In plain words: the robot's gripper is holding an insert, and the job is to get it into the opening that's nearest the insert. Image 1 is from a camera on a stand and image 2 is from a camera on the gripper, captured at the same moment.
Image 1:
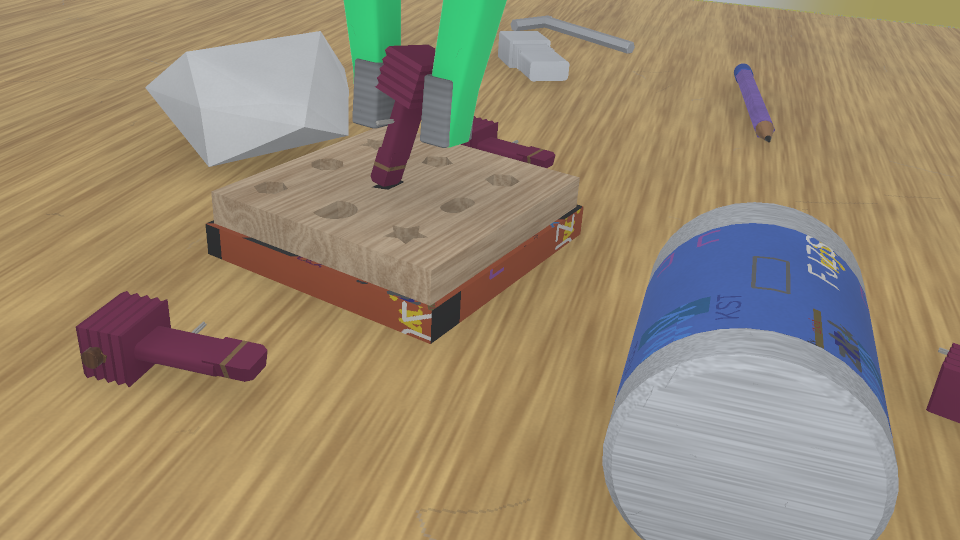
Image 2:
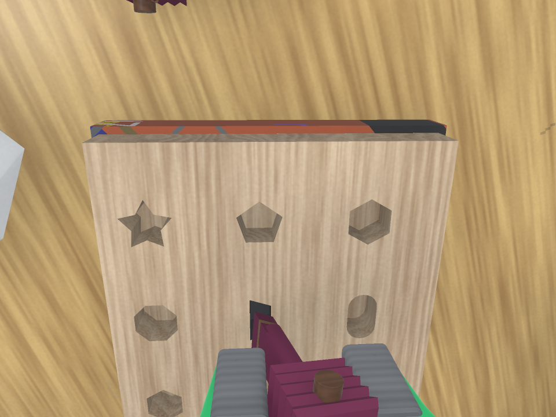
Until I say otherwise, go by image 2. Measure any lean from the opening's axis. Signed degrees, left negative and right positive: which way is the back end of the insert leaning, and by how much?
+14°

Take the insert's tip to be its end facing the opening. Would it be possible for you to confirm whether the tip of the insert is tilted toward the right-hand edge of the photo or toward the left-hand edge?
It is tilted toward the left-hand edge.

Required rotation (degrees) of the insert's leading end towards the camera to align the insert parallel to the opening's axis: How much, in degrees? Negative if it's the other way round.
6

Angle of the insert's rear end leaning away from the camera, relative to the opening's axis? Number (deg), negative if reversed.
-6
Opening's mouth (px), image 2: [260, 320]
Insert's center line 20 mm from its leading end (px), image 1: [403, 125]
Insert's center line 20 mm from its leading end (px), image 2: [285, 375]
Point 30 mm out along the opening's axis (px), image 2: [264, 415]
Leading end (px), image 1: [386, 182]
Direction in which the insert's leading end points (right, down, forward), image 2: [-0.30, -0.22, 0.93]
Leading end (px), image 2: [260, 328]
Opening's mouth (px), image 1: [389, 183]
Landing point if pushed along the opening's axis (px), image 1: [386, 185]
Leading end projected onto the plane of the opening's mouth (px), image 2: [260, 325]
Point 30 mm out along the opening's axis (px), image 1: [390, 91]
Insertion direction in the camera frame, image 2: [-0.06, -0.34, 0.94]

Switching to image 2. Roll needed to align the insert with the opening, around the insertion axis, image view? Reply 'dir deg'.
ccw 6

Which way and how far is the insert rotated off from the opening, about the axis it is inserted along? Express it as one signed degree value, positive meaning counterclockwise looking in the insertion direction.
-6°

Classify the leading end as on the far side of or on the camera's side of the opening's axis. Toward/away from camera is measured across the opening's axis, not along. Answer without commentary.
Far side

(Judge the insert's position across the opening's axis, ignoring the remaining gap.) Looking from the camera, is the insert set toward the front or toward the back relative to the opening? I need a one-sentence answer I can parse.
It is set toward the back.
